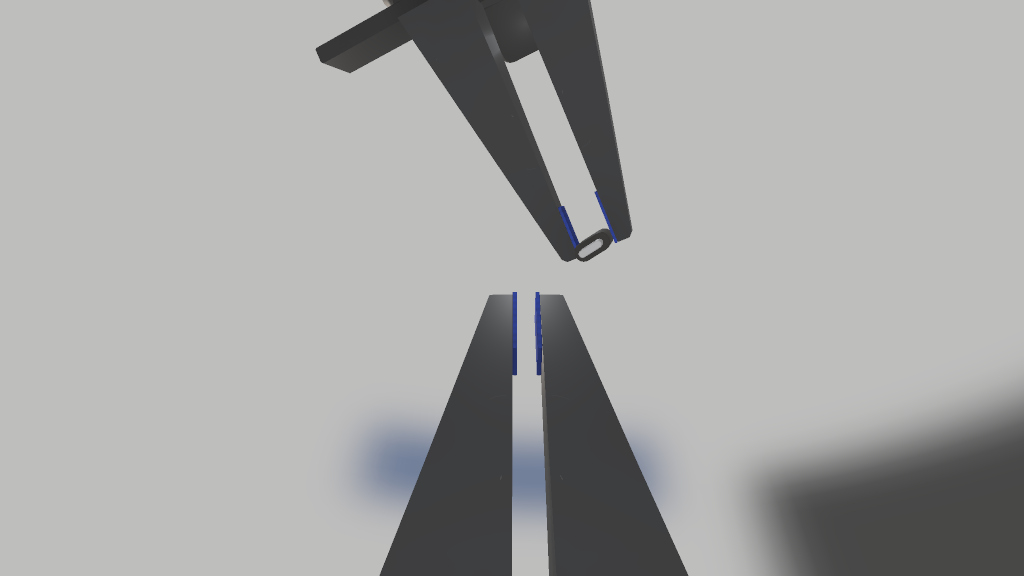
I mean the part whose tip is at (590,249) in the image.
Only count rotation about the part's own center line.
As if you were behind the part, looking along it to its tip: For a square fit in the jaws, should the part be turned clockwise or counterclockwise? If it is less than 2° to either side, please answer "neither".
Counterclockwise
